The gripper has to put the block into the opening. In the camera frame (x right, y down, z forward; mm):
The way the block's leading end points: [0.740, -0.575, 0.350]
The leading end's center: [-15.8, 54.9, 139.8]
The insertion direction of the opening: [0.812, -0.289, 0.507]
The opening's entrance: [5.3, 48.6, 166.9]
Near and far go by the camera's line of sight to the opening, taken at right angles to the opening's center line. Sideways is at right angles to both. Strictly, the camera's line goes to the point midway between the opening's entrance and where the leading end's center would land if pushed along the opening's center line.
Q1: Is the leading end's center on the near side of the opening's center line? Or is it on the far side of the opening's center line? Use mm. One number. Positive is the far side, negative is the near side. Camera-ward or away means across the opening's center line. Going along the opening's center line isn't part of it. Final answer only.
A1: -12.0

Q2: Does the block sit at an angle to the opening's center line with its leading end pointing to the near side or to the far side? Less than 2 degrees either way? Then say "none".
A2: near side

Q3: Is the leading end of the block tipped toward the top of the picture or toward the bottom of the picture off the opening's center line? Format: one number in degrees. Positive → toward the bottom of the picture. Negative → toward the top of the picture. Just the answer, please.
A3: -13.5
